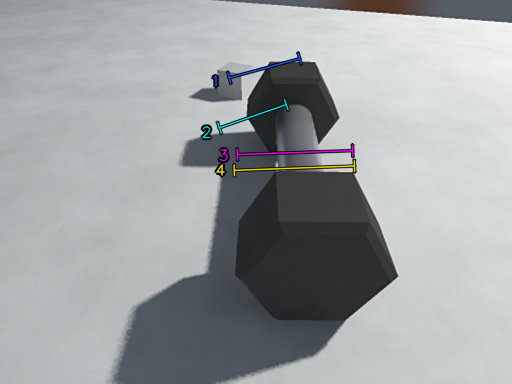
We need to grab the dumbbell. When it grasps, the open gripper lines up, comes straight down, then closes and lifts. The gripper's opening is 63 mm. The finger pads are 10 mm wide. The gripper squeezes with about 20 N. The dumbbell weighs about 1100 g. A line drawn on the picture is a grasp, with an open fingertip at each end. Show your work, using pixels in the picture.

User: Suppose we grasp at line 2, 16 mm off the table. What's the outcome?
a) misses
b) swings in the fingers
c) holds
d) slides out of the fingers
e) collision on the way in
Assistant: Open fingertips: (219, 127) and (286, 104)
Way in: clear.
The fingers overlap it by 38 mm from their tips.
They meet a corner or a slope.
That's too steep for friction to hold.
Answer: d
